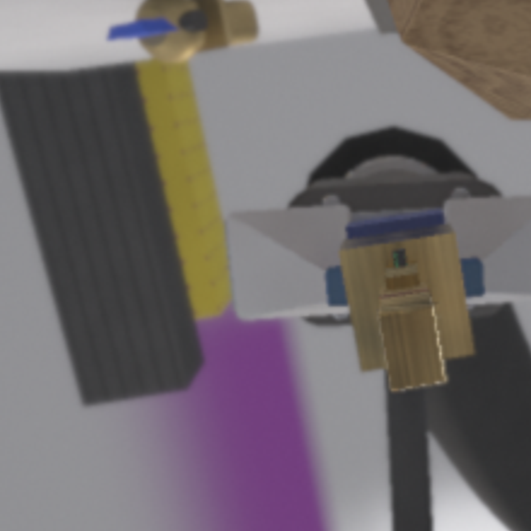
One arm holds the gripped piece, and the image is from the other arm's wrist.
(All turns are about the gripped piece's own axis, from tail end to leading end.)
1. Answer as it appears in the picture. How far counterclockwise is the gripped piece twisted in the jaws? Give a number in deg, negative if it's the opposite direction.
6
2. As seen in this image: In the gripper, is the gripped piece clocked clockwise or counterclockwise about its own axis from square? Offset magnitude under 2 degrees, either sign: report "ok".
Counterclockwise
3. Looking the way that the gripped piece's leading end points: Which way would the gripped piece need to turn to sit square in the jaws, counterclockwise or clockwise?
Counterclockwise
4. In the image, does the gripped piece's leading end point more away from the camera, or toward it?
Toward
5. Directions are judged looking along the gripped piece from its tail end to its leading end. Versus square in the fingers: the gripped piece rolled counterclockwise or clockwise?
Clockwise
